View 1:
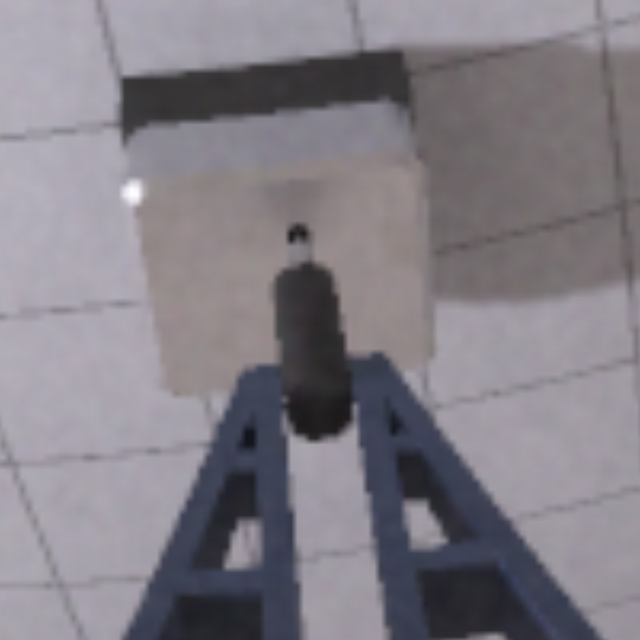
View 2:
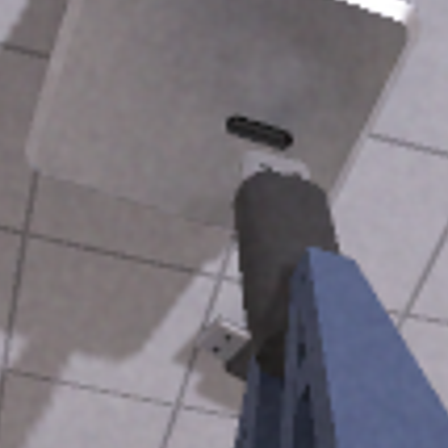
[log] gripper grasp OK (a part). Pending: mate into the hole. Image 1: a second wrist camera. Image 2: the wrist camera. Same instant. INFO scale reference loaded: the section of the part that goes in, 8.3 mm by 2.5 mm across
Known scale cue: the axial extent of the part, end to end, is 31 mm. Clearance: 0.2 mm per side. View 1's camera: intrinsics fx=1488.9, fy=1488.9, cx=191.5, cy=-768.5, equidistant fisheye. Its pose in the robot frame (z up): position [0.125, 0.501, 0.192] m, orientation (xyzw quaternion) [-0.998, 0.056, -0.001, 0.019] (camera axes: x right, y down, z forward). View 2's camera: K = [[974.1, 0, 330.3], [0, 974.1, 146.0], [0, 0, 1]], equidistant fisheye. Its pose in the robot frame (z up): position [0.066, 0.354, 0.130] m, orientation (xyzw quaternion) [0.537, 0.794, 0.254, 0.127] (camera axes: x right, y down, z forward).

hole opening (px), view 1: [300, 249]
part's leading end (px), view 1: [301, 265]
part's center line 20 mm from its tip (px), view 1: [312, 354]
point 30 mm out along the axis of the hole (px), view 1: [316, 397]
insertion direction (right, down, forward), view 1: [0.00, 0.04, 1.00]
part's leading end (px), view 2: [274, 163]
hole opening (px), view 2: [259, 132]
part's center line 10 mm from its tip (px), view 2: [282, 216]
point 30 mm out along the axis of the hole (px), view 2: [262, 297]
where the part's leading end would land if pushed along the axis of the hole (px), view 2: [273, 136]
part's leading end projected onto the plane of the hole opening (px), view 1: [298, 239]

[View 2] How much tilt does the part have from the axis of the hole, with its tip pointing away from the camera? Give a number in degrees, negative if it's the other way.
-2

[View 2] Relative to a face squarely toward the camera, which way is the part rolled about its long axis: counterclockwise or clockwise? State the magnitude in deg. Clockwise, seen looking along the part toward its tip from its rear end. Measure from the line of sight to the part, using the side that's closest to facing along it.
29° clockwise
